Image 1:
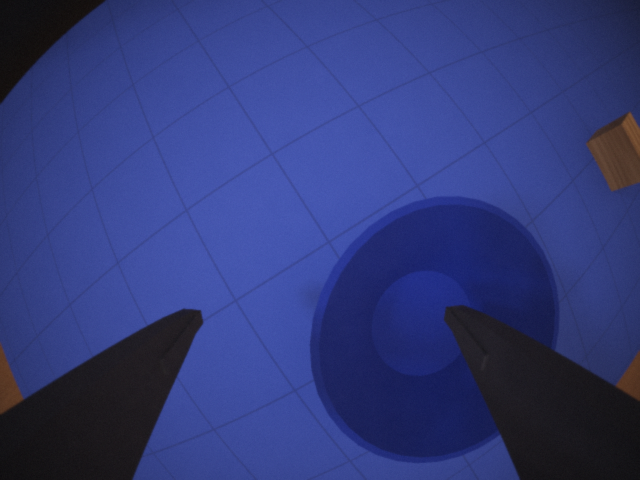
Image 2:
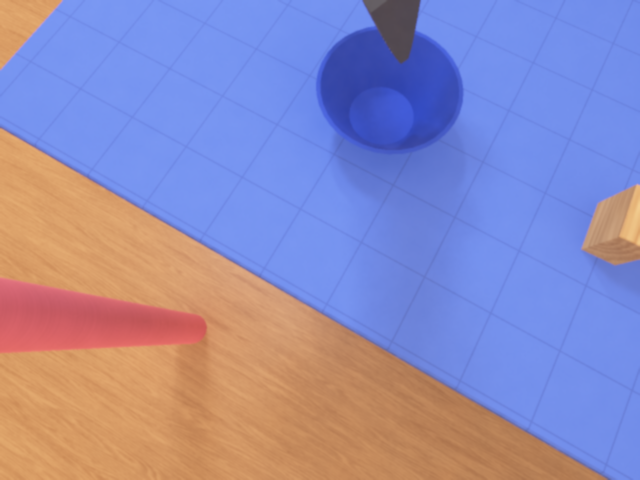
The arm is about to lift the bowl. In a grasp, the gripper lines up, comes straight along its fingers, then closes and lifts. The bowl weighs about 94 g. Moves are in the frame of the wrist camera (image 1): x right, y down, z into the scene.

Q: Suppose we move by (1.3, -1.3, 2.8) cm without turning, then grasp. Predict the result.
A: It swings in the fingers, since they grip too far from its center of mass.

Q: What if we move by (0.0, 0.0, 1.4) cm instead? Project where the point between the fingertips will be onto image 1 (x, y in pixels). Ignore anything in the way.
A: (323, 309)

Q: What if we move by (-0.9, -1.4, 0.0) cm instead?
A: (294, 278)

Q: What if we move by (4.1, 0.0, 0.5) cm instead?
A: (435, 311)

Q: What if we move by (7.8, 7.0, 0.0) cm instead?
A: (493, 449)

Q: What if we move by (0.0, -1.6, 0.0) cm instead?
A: (323, 271)

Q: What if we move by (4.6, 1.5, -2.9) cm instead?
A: (489, 387)

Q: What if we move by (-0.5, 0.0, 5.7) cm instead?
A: (312, 290)
